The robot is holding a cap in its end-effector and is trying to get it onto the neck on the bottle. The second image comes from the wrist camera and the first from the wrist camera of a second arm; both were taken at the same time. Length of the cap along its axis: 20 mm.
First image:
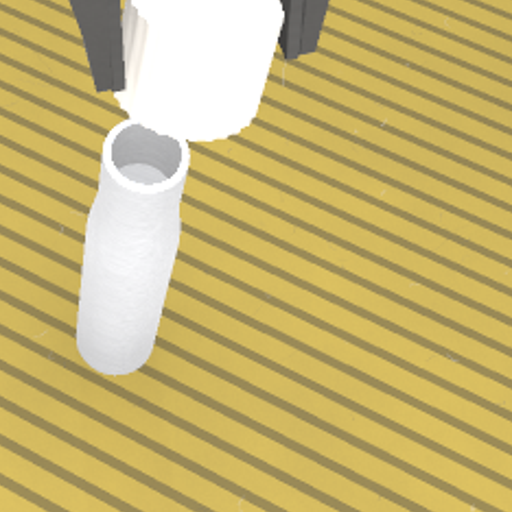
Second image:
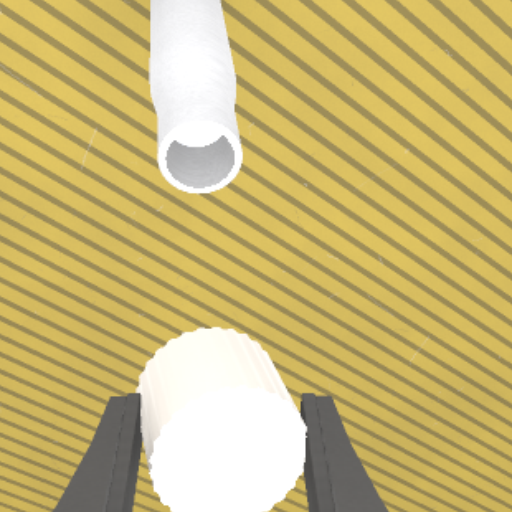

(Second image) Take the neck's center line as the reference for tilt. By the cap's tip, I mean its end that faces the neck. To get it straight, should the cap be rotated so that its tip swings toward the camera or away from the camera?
Toward the camera

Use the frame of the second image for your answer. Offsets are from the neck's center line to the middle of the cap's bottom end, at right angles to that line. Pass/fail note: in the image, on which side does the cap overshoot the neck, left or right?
Left

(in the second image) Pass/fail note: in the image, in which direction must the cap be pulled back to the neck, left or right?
Right

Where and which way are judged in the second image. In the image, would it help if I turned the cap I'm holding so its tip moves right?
Yes

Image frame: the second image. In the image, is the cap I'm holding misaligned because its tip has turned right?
No

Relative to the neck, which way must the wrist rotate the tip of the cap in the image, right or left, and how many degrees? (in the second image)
Right, 9 degrees

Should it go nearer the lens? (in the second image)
Yes

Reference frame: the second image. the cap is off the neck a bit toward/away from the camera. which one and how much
away, 16.7 mm

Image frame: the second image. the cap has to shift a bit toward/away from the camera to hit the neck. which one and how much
toward, 16.7 mm
